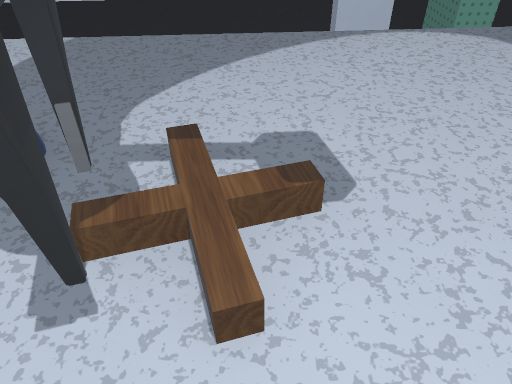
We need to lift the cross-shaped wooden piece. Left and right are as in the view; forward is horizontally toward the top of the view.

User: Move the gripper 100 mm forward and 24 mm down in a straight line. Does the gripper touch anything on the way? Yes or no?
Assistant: Yes
